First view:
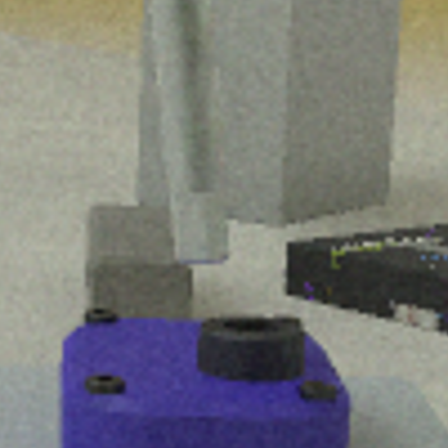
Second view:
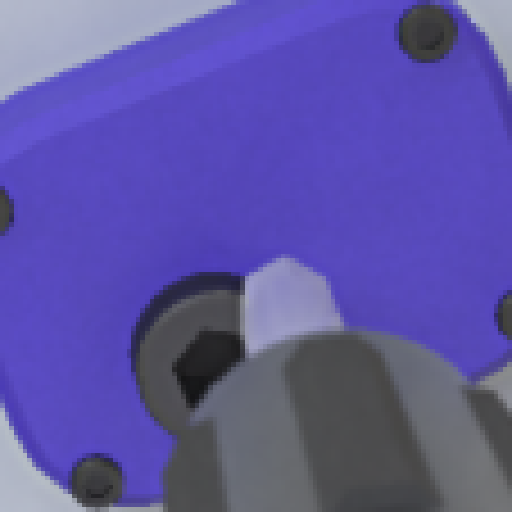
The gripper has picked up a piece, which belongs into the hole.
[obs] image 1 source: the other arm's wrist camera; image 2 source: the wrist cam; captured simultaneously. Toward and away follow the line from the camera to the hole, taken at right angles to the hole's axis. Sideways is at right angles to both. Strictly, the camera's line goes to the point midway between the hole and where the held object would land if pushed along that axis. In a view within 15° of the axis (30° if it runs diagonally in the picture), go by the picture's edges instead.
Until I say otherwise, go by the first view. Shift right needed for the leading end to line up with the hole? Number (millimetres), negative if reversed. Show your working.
Leading end at (202, 259), hole at (252, 326)
Gap along the axis ≈ 7.5 mm
Pushed straight in, it lands at (200, 313)
Its miss has a component of 52.3 px left
Scale that way ≈ 7.31 px/mm
Offset = 52.3 / 7.31 = 7.2 mm
Answer: 7.2

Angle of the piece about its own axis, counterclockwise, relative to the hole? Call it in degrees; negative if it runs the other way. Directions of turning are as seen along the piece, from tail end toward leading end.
-22

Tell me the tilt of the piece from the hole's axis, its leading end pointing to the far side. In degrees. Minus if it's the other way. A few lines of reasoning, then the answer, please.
If it were straight, the piece would be seen about 80° from end-on
It's seen about 77° from end-on
Its tail end leans 80 - 77 = 3° to the near side, so its leading end points to the far side
Answer: 3

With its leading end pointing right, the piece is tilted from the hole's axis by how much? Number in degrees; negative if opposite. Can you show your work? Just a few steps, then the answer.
Leading end at (202, 259)
30 mm back along its center line: (183, 37)
If it were straight, that would be at (211, 37)
The difference has a component of 28.0 px left
At about 7.61 px/mm, that's 28.0 / 7.61 = 3.7 mm
Its tail end leans asin(3.7 / 30) = 7° that way, so its leading end points right
Answer: 7

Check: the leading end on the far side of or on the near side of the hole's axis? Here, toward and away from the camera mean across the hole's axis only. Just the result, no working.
far side
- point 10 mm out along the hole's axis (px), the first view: (256, 253)
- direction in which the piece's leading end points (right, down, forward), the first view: [0.03, 0.94, 0.35]
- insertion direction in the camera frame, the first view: [-0.08, 0.95, 0.29]
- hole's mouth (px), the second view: (219, 371)
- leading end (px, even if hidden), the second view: (283, 300)
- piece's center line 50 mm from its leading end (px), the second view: (326, 445)
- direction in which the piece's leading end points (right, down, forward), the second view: [0.04, -0.30, 0.95]
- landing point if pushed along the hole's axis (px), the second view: (271, 274)

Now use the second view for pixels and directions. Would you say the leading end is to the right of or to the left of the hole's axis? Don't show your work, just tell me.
right
